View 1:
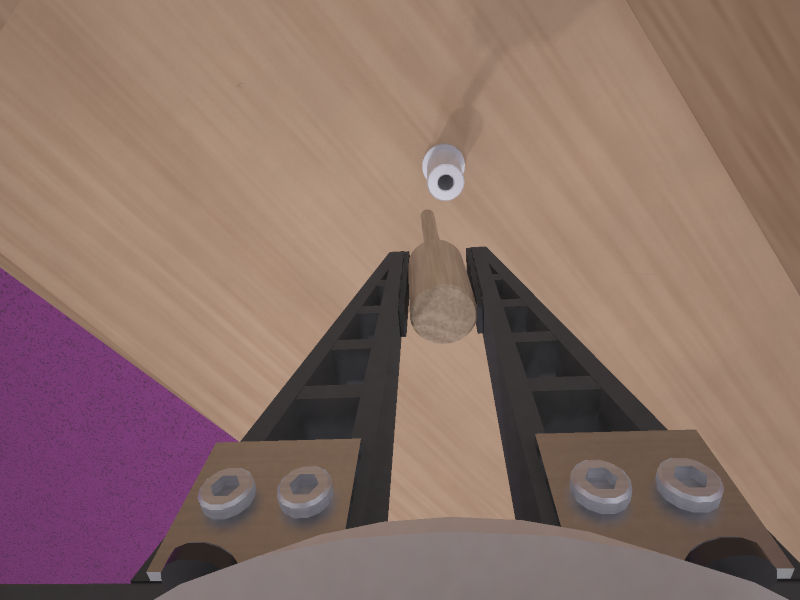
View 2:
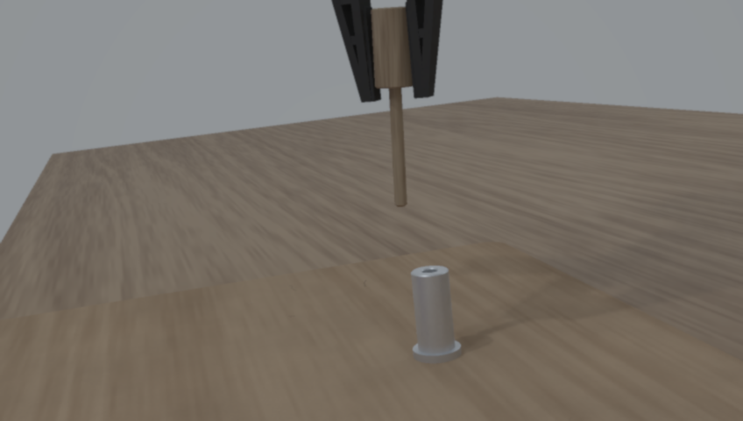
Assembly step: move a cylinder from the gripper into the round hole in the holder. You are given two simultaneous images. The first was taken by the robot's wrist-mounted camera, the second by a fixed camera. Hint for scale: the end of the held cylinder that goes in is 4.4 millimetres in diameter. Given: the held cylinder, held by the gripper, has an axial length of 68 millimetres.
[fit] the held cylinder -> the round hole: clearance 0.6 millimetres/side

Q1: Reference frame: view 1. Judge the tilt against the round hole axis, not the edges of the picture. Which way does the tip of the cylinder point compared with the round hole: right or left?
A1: Left
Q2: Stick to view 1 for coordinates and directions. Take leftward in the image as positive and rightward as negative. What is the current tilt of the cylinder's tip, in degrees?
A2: 3°
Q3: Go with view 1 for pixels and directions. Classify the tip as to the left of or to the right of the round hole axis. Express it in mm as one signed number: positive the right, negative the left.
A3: -6.5
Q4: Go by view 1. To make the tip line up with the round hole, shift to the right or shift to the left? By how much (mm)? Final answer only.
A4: right, 6.5 mm
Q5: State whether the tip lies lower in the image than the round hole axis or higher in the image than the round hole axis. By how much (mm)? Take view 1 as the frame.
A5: lower, 4.6 mm
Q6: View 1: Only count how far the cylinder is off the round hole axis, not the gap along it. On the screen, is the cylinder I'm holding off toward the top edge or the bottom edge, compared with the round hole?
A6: bottom
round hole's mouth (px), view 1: (445, 182)
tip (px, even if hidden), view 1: (427, 215)
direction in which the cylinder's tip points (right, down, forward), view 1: [0.00, -0.45, 0.90]
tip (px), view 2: (401, 206)
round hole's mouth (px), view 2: (429, 270)
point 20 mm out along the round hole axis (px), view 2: (424, 215)
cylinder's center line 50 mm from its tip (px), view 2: (393, 61)
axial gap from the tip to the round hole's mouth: 24.5 mm
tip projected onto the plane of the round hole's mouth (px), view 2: (407, 273)
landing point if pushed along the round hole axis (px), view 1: (427, 195)
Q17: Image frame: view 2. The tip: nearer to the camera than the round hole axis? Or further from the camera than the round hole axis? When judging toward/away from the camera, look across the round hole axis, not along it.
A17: nearer
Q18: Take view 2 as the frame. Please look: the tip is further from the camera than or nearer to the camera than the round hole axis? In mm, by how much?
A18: nearer, 1.4 mm
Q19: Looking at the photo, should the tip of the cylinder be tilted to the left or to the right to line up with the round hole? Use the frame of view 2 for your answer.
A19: To the right.
